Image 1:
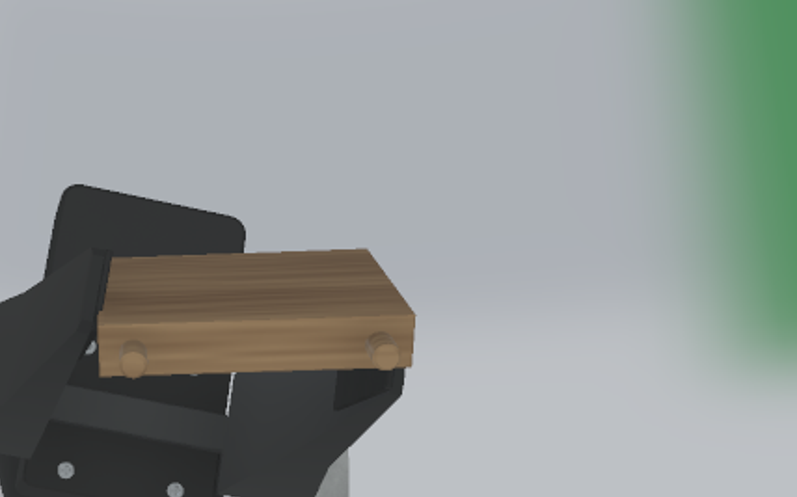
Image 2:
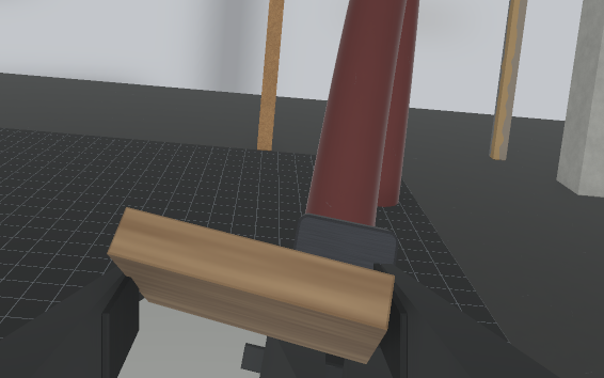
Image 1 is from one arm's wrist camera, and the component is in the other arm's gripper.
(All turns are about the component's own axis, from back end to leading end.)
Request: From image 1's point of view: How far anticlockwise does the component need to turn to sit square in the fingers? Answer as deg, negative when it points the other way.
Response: -15
